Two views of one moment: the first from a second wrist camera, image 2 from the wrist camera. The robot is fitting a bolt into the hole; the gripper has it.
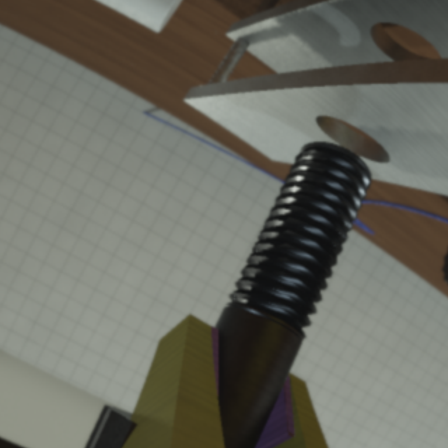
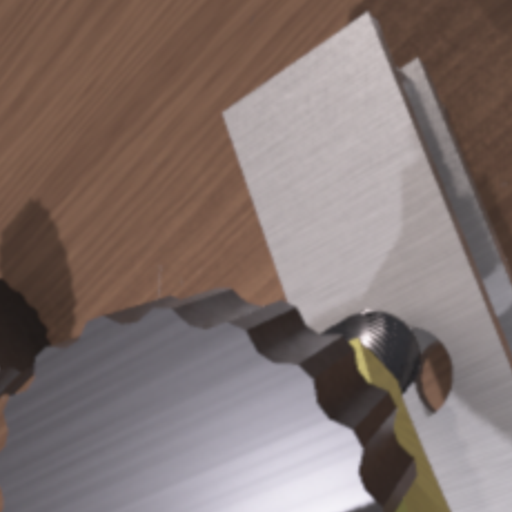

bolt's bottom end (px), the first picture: (336, 164)
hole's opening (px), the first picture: (352, 139)
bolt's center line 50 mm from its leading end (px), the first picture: (253, 345)
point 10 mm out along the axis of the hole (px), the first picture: (332, 174)
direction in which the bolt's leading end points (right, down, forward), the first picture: [0.42, -0.90, 0.15]
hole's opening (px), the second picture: (406, 374)
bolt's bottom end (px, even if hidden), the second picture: (375, 355)
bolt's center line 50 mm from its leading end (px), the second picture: (296, 421)
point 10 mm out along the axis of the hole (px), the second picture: (387, 373)
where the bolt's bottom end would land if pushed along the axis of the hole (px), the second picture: (387, 356)
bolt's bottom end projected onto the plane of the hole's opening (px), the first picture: (347, 144)

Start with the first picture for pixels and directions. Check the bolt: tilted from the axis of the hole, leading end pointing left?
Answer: yes

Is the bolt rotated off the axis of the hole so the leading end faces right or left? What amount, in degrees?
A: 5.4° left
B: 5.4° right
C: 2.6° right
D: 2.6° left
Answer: A

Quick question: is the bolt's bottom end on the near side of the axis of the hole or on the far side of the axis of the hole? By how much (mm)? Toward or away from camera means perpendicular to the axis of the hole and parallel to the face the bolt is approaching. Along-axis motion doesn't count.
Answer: far side, 6 mm

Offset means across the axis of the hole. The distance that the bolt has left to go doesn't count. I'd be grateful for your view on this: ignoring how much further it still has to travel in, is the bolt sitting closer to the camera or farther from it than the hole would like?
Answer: farther

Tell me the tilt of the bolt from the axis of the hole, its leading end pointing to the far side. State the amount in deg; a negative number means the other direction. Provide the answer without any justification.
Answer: 16.9

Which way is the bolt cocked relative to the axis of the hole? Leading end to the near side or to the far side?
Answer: far side
